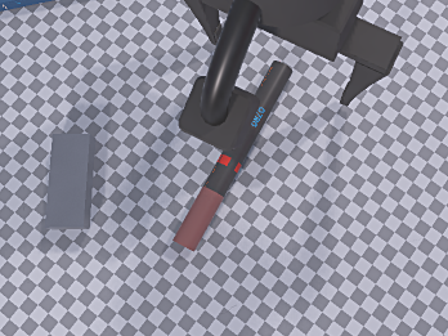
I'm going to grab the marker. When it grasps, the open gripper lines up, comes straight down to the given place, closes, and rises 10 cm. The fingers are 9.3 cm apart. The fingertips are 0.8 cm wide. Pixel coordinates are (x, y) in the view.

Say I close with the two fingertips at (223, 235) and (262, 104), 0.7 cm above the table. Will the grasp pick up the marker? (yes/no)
no
